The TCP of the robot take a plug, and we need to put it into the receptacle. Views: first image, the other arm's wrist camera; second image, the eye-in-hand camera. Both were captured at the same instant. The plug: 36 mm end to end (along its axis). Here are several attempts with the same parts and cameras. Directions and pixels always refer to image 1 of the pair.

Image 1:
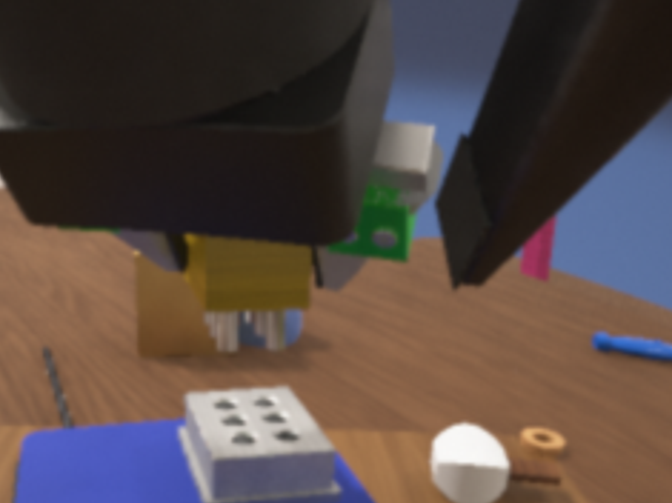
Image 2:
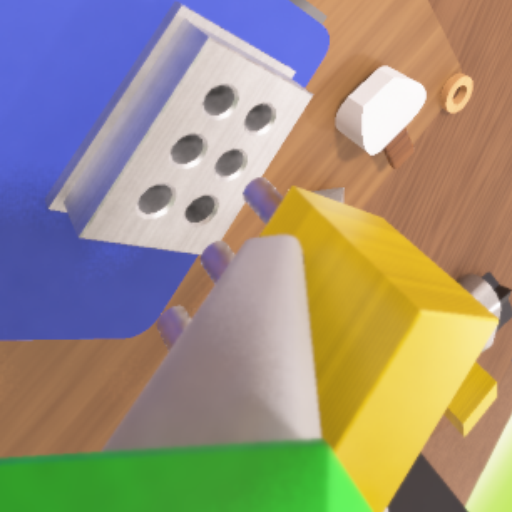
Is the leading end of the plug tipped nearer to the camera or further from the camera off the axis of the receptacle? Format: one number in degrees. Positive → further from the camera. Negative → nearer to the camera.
0
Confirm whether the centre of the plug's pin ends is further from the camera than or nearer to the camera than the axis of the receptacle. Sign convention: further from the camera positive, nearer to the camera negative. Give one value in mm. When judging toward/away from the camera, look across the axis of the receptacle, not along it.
-6.4
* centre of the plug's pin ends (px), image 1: (241,333)

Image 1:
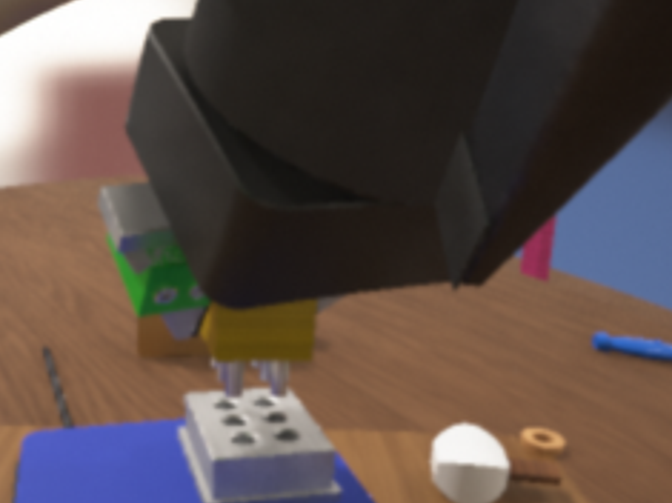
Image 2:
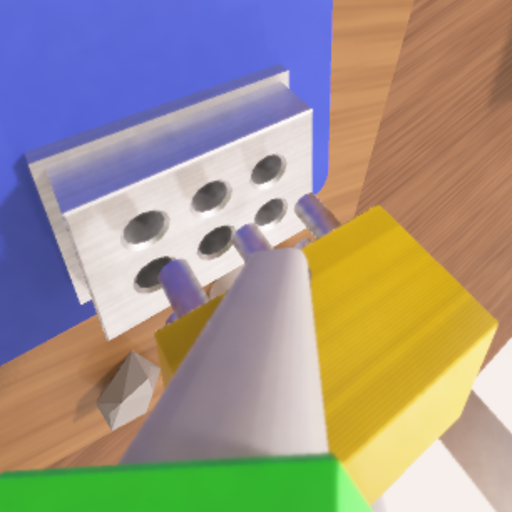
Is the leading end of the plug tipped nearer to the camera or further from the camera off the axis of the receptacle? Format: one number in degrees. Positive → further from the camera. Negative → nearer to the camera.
-1
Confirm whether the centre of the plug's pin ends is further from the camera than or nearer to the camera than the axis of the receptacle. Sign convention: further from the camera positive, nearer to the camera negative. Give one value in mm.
-0.6
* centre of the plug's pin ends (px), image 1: (247,378)

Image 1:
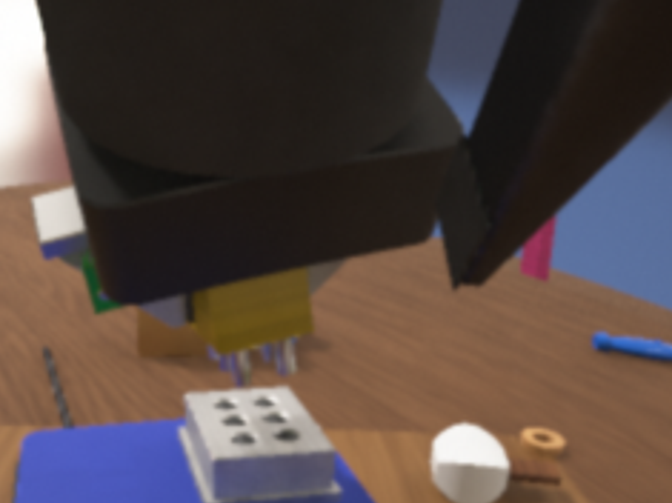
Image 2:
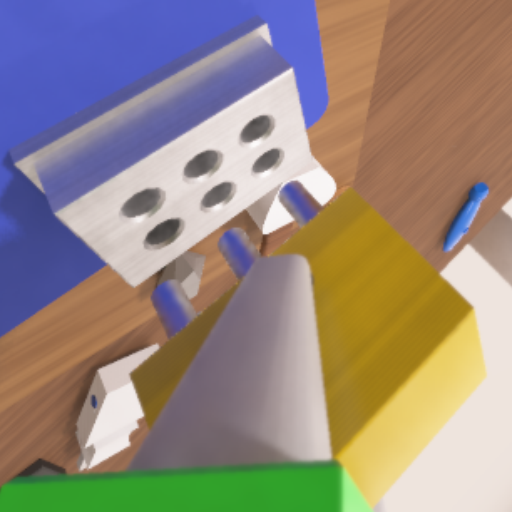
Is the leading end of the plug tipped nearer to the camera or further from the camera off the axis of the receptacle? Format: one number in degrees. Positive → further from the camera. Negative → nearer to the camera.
+3
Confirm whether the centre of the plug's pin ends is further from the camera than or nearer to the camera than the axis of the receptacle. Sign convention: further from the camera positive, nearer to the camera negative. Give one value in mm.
-2.9
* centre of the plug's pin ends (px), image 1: (250,363)

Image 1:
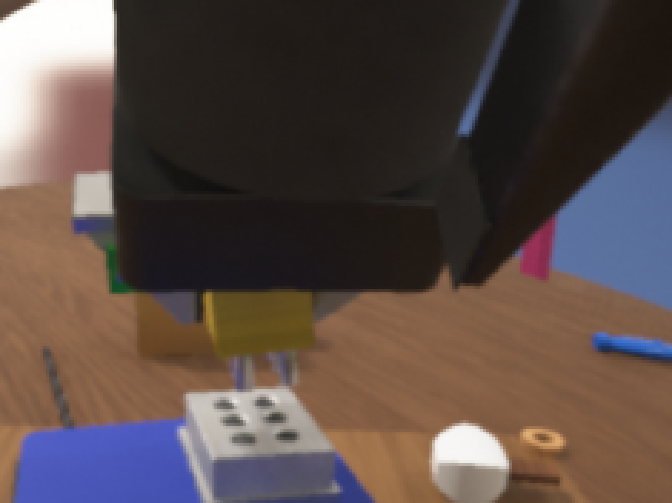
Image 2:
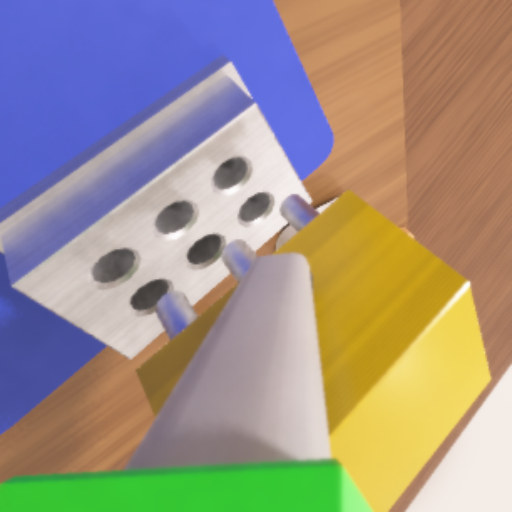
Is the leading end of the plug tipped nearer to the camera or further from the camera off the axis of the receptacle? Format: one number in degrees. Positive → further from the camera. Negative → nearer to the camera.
-2
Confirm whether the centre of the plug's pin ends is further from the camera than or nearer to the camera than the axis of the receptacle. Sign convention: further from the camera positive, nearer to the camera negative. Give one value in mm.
+4.7
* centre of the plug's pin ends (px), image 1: (261,372)

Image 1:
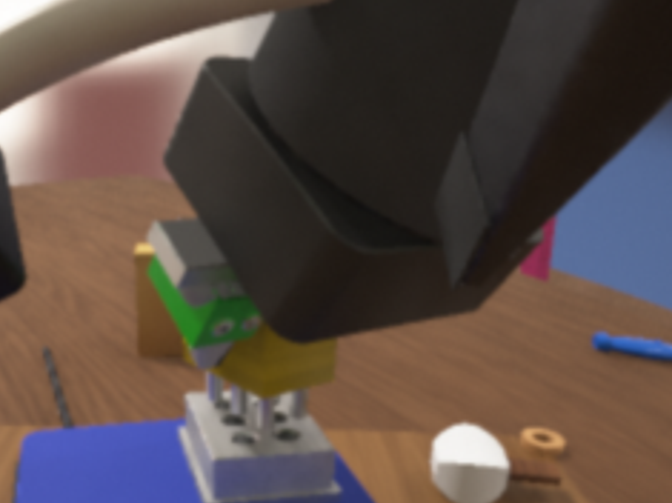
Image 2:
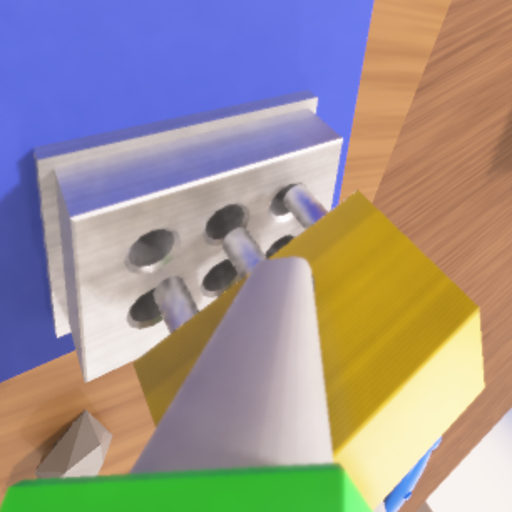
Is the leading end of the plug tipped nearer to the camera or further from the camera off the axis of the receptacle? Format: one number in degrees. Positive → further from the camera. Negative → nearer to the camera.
0
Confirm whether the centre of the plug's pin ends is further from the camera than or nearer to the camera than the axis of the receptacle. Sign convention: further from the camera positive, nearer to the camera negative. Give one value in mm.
+3.1
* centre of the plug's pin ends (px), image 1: (255,406)

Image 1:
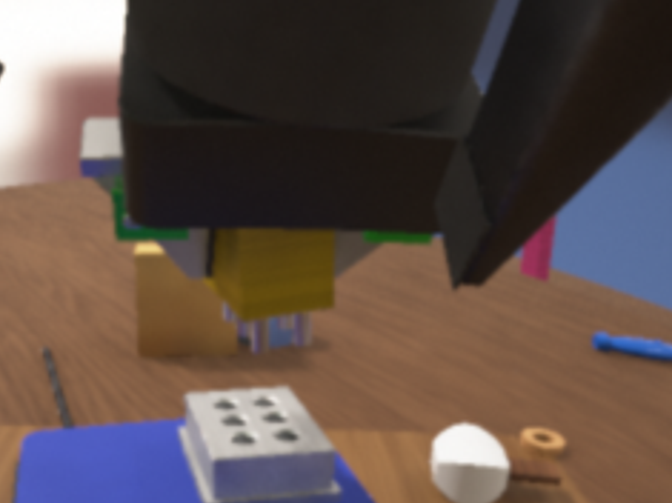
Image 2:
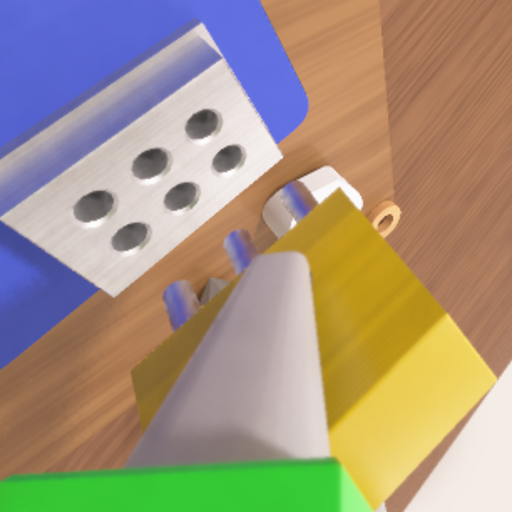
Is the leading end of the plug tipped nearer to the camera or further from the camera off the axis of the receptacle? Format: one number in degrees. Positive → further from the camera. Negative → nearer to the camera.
+7
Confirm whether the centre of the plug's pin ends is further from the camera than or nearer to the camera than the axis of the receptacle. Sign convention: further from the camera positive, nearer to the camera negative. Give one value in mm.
+6.0
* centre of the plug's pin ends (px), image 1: (265,329)
